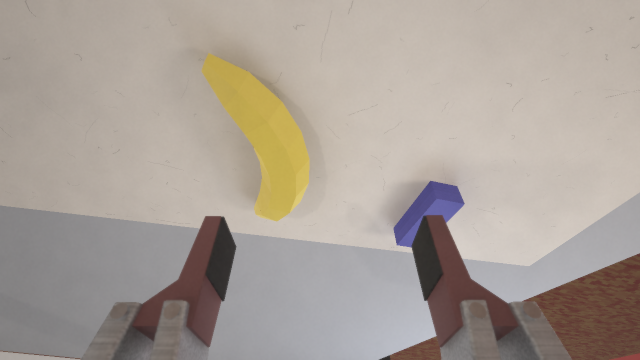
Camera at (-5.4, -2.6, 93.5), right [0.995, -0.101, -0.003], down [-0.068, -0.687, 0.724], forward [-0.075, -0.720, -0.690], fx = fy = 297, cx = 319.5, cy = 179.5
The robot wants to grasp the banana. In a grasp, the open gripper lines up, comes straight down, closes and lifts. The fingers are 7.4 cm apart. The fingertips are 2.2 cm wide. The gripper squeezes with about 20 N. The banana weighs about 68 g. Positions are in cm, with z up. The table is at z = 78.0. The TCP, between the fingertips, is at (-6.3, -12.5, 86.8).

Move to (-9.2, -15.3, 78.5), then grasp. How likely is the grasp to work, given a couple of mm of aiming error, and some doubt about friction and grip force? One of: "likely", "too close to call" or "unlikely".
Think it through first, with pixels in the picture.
Open fingertips: (228, 153) and (339, 152)
Their height above the table: 0.5 cm
Way in: clear.
The fingers overlap it by 2.3 cm from their tips.
Width at the pads: 3.3 cm
Once gripped, the pads press on it about 5° from head-on.
Weight: about 68 g
Center of mass: (273, 159), 0.7 cm horizontally from the middle of where it's gripped
The pads can hold that.
Answer: likely

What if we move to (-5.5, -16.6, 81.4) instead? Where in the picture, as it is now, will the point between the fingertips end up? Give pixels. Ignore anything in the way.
(342, 194)

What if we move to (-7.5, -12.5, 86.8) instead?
(295, 233)

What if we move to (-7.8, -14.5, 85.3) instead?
(297, 230)

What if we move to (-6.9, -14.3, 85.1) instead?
(315, 222)

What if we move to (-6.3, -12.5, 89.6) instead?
(323, 302)

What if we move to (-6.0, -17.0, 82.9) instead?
(335, 218)

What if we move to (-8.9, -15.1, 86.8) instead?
(274, 265)

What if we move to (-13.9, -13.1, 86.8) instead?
(149, 249)
